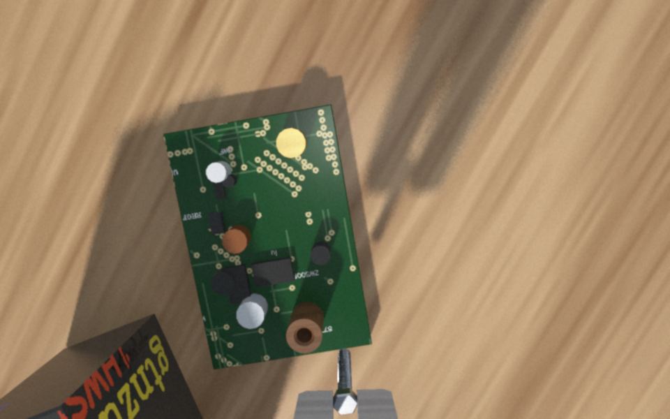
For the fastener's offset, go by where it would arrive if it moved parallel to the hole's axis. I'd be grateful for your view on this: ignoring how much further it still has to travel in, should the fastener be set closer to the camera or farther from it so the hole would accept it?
closer
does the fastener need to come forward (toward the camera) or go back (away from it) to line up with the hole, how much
forward, 2.9 mm
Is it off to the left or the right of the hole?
right
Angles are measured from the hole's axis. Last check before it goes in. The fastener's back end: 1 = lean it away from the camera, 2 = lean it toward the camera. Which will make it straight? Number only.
2
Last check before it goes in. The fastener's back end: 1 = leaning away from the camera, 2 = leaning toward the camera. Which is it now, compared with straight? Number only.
1
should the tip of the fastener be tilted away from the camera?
yes
